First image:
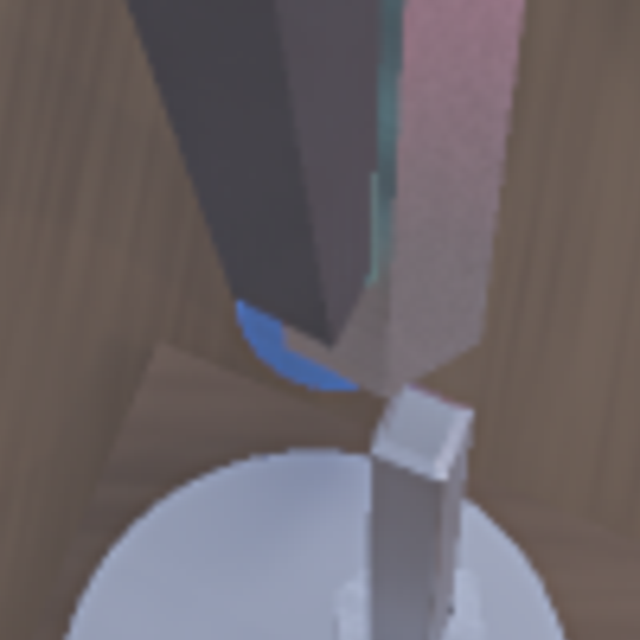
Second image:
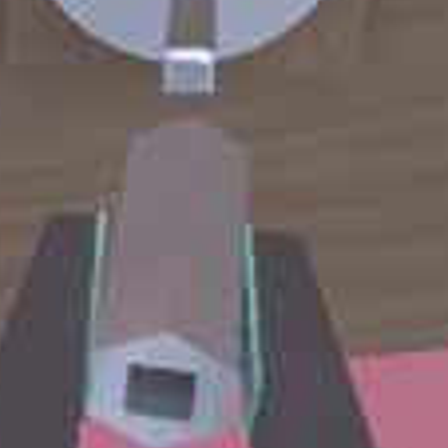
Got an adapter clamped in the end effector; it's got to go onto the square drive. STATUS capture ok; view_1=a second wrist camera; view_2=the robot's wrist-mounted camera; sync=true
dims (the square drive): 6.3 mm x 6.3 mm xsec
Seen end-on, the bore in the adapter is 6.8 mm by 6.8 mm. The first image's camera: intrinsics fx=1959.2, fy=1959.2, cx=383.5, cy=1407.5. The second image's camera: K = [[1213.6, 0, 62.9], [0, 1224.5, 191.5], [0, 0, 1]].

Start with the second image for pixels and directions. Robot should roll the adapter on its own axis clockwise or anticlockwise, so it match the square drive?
anticlockwise

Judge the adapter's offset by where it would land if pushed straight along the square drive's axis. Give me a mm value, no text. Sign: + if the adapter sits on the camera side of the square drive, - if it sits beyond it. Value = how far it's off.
-3.6

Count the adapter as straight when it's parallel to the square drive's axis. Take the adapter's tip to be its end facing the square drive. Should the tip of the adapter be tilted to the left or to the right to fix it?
The tip should be tilted to the left.
